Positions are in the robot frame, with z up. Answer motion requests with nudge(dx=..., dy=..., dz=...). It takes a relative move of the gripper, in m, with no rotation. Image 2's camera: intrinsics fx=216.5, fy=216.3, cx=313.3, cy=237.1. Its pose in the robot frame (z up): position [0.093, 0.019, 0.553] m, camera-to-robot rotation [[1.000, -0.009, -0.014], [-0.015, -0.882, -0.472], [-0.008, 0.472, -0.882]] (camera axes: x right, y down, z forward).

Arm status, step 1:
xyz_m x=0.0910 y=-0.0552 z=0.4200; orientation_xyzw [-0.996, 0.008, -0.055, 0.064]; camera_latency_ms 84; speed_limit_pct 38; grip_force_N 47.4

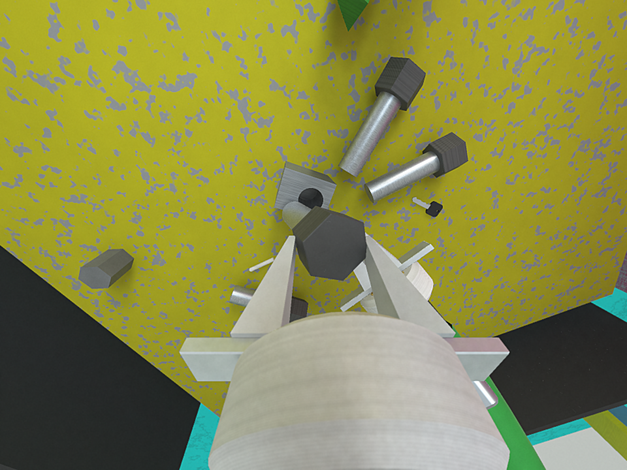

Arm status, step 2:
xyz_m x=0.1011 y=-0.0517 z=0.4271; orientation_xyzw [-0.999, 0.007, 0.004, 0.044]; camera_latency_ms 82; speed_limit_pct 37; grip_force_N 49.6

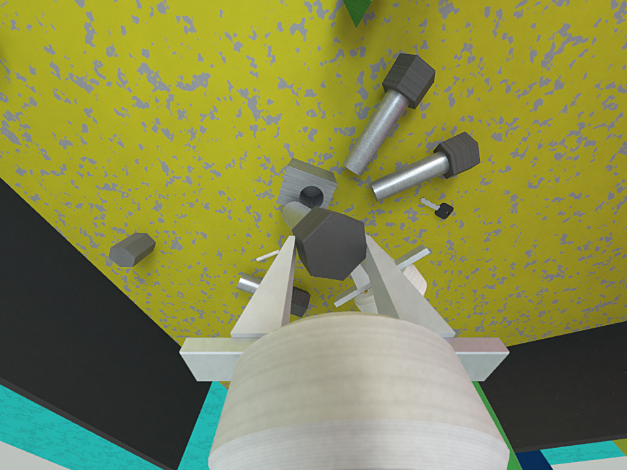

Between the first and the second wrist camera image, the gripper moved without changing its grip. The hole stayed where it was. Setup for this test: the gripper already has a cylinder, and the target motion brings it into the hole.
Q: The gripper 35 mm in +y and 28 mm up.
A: nudge(dx=0.0000, dy=0.0350, dz=0.0280)
